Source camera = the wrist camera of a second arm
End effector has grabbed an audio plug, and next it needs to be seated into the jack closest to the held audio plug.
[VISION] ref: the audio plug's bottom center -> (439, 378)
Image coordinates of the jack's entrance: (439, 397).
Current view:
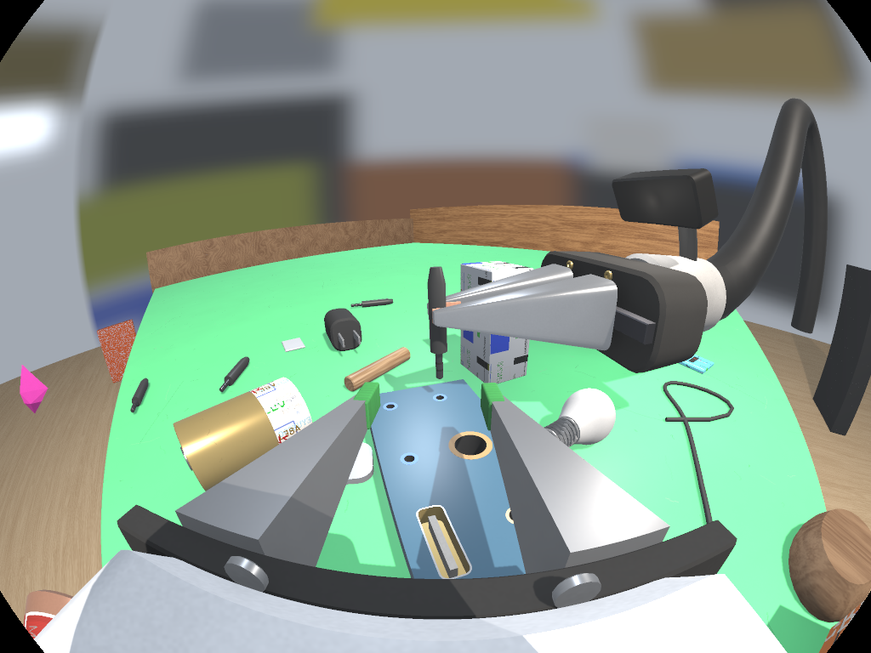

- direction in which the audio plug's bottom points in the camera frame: [0.04, 0.96, 0.27]
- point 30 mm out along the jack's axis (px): (438, 342)
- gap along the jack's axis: 11 mm
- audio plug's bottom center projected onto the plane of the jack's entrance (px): (440, 398)
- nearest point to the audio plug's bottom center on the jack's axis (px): (439, 377)
